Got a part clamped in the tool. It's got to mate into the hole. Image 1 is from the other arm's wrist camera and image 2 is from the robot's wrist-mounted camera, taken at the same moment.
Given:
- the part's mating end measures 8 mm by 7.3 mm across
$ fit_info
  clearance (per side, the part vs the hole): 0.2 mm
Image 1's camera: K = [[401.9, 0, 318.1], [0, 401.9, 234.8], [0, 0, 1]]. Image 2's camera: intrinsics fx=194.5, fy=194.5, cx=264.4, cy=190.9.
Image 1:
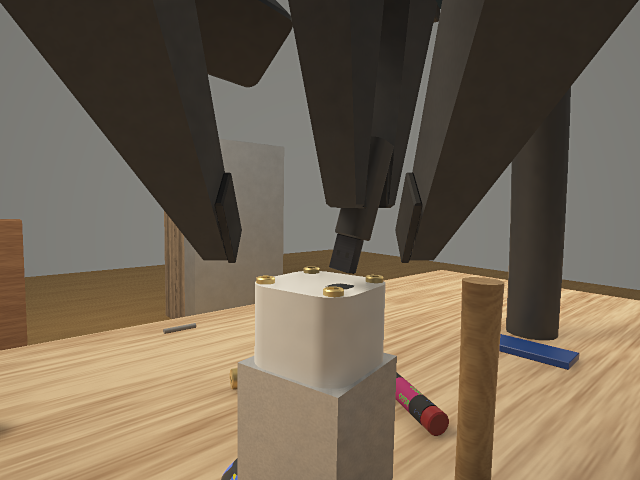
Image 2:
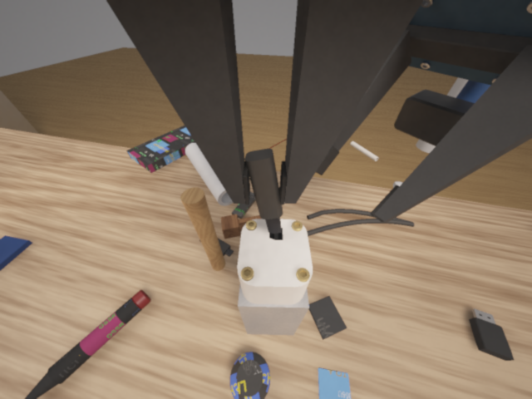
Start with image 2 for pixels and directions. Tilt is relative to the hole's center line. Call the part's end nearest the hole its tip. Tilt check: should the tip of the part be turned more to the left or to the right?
left
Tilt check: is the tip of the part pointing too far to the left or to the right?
right
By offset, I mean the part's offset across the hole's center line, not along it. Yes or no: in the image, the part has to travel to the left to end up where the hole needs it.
No
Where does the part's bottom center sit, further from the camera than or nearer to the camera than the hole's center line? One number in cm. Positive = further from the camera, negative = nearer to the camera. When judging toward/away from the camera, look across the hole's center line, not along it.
0.01
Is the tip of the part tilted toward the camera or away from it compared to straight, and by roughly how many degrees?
Toward the camera, 7.9°
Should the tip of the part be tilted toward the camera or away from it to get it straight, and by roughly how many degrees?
Away from the camera, 7.9°
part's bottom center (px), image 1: (343, 270)
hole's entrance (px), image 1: (341, 286)
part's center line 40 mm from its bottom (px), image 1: (372, 157)
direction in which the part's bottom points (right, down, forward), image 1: [-0.24, 0.97, 0.02]
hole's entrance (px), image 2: (276, 233)
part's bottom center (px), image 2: (274, 228)
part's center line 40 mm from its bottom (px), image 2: (261, 166)
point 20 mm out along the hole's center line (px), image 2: (277, 211)
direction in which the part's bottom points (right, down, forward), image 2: [0.18, 0.80, 0.58]
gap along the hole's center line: 0.52 cm
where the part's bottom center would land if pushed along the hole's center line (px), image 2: (274, 233)
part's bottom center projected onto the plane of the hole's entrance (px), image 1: (343, 285)
